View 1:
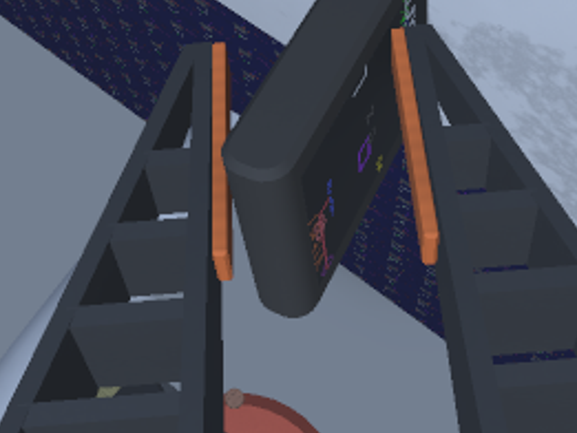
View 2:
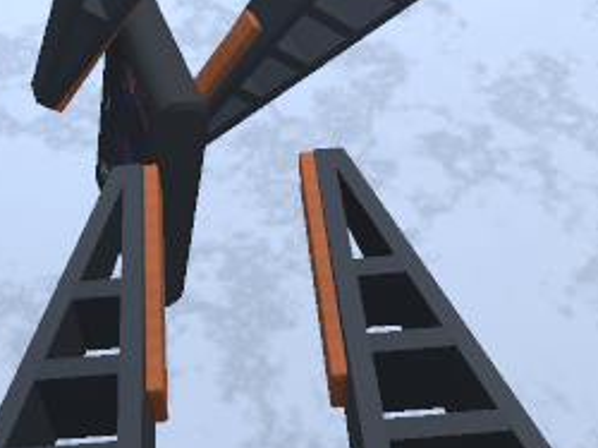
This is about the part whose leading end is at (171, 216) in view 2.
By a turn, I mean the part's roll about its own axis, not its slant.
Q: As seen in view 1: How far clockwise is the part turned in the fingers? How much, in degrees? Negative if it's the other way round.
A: 30
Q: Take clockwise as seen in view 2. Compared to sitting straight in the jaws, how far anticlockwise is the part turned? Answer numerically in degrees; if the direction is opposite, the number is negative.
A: 30
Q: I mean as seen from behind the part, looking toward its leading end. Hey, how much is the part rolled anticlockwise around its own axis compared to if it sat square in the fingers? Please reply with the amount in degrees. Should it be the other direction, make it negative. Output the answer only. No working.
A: -30
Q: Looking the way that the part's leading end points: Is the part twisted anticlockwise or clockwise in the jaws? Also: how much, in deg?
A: Clockwise, 30°
